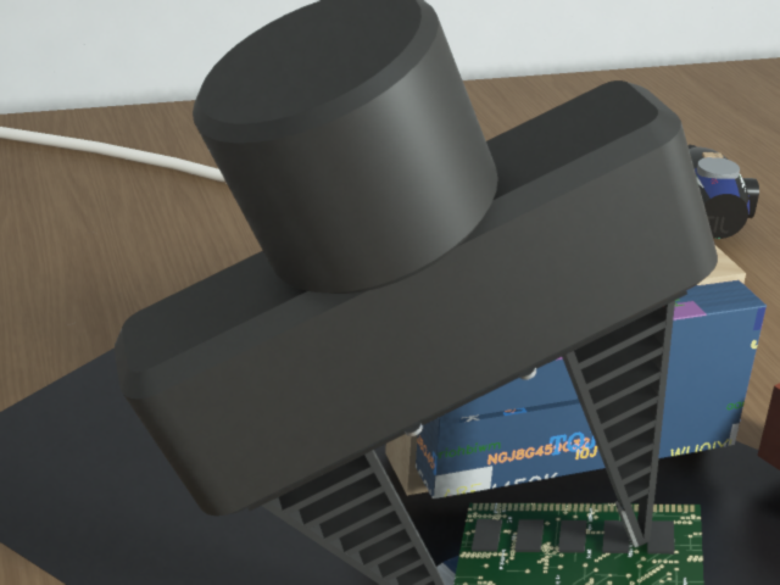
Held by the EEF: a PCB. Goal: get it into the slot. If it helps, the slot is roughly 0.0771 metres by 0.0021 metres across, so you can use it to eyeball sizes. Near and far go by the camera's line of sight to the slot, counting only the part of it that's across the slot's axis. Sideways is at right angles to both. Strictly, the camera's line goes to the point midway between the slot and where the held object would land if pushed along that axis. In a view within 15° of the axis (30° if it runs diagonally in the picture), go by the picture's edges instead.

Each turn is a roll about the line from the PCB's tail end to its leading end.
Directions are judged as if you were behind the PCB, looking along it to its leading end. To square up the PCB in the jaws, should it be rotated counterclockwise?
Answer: Yes

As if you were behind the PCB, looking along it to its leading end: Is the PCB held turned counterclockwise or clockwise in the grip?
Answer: Clockwise

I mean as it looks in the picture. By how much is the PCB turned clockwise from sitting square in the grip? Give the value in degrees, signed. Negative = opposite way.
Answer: 16.2
